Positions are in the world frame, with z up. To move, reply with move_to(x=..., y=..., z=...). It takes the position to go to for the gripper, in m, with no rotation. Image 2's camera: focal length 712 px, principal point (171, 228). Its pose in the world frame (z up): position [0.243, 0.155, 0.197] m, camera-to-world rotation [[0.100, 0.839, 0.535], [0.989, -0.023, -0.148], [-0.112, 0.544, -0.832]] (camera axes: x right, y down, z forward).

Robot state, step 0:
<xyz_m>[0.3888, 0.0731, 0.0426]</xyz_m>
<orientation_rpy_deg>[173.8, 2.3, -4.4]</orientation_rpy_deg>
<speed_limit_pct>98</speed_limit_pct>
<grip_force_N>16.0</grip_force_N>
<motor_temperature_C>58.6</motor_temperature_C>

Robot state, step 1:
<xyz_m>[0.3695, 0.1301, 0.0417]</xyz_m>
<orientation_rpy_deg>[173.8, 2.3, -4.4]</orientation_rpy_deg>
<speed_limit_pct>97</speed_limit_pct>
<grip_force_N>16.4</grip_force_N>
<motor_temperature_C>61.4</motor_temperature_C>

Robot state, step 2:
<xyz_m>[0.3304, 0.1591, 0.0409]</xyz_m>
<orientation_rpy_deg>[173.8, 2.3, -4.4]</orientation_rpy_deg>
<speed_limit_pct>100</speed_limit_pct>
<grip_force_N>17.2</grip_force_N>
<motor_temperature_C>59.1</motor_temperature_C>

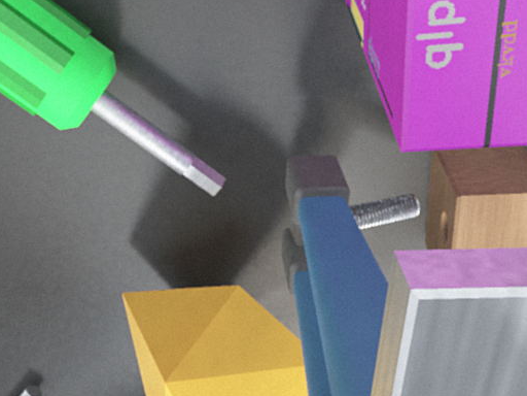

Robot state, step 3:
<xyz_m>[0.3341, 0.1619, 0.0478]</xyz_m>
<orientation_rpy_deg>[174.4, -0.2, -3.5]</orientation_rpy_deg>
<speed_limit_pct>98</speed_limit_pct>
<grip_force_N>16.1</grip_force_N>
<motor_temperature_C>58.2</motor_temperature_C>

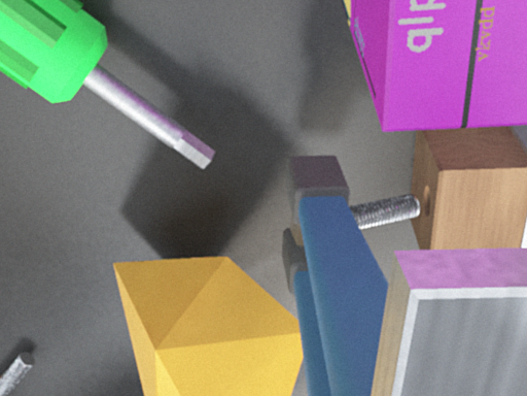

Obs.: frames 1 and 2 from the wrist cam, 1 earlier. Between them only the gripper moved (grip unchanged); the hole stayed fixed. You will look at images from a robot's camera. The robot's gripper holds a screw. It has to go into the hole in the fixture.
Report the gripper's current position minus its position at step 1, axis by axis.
[-0.0354, 0.0318, 0.0061]

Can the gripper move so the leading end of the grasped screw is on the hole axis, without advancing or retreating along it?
move_to(x=0.3333, y=0.1619, z=0.0473)

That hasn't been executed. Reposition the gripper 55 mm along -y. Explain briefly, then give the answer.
Now at [0.3341, 0.1619, 0.0478]
Move by [0.0000, -0.0550, 0.0000]
x: 0.3341 + 0.0000 = 0.3341
y: 0.1619 - 0.0550 = 0.1069
z: 0.0478 + 0.0000 = 0.0478
Answer: move_to(x=0.3341, y=0.1069, z=0.0478)
